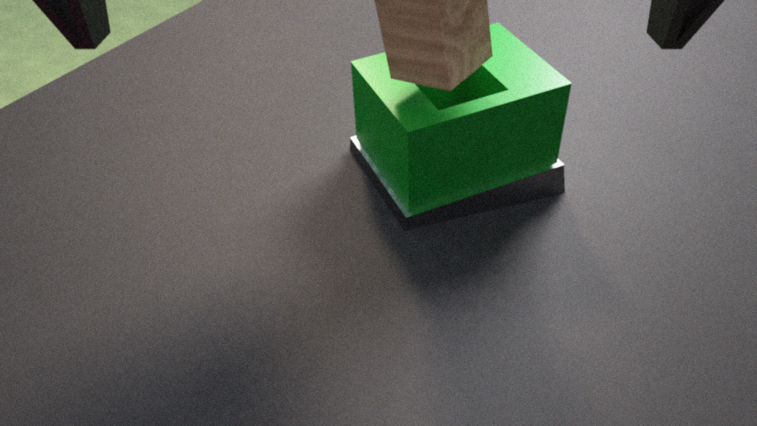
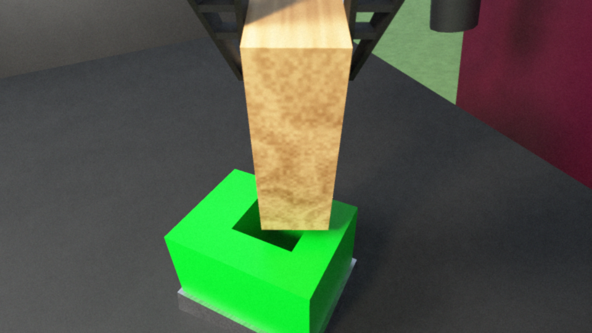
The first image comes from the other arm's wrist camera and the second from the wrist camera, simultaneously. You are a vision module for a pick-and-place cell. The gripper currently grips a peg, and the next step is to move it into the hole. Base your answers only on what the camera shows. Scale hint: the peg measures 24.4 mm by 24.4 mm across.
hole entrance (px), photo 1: [455, 80]
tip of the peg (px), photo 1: [441, 67]
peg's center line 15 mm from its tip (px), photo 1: [434, 24]
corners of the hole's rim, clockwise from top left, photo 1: [403, 71], [469, 53], [509, 89], [438, 110]
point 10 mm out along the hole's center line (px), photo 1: [456, 54]
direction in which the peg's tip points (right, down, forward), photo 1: [0.20, 0.78, 0.60]
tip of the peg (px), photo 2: [294, 202]
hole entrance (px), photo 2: [277, 217]
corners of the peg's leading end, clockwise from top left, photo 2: [265, 178], [324, 179], [328, 229], [261, 229]
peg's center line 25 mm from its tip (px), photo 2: [295, 158]
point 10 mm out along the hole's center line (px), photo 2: [276, 198]
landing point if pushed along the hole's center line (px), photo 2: [295, 218]
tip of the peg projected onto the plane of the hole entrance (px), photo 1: [440, 89]
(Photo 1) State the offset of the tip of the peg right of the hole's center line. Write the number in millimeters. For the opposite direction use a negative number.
-5
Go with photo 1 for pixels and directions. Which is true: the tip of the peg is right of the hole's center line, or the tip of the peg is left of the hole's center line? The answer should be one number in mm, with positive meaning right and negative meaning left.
-5
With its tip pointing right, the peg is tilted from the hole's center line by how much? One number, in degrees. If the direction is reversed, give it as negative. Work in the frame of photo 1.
10
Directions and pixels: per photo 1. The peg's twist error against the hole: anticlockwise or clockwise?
The twist error is anticlockwise.
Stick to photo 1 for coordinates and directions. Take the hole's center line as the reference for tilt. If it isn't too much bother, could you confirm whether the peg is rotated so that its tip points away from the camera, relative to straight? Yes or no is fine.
No
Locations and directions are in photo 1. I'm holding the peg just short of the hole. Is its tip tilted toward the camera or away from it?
Toward the camera.
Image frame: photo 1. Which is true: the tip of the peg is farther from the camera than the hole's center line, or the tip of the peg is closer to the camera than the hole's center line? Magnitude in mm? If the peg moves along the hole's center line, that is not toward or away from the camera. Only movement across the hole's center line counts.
6 mm closer
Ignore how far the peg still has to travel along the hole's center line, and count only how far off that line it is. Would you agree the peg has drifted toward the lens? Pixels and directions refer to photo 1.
Yes
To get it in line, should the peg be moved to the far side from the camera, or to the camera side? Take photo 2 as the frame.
To the far side from the camera, 1 mm.
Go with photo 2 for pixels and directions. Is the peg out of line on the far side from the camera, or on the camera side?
On the camera side, 1 mm.
